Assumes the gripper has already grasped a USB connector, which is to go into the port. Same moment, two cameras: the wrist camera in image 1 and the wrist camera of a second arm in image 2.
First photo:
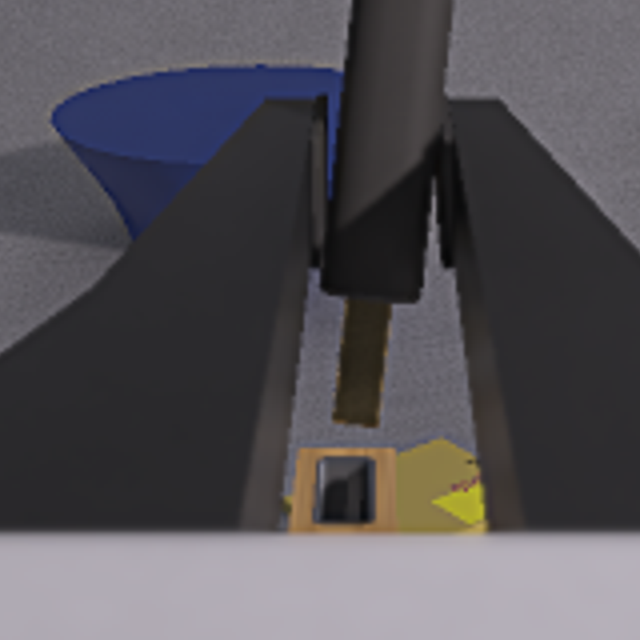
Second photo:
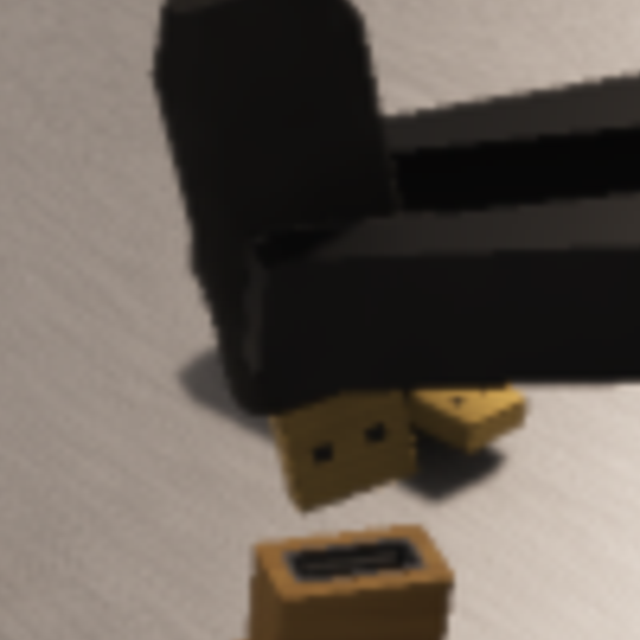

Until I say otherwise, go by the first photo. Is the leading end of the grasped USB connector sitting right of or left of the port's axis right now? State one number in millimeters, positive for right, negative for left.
1

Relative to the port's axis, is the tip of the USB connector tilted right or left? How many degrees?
7° left

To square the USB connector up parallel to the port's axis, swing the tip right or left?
Right

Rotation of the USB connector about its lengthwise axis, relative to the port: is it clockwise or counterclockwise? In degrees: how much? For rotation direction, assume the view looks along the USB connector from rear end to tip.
0°

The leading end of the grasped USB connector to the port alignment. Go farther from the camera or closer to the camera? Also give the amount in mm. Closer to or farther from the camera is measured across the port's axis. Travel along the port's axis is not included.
0 mm

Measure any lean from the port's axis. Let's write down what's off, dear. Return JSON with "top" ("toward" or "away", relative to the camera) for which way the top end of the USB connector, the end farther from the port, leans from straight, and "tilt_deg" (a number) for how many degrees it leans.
{"top": "away", "tilt_deg": 15}

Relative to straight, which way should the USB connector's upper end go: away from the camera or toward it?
Its upper end should go toward the camera.
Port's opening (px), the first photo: (345, 489)
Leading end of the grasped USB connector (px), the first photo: (355, 414)
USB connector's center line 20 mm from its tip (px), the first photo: (378, 209)
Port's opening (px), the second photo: (353, 560)
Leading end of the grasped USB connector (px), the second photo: (353, 486)
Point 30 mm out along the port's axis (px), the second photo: (386, 274)
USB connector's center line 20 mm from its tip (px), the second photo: (311, 296)
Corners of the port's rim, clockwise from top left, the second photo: (285, 554), (405, 539), (422, 565), (301, 581)
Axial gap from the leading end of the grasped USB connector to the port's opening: 8 mm
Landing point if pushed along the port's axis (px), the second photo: (345, 555)
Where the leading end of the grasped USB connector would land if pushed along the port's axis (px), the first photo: (355, 487)
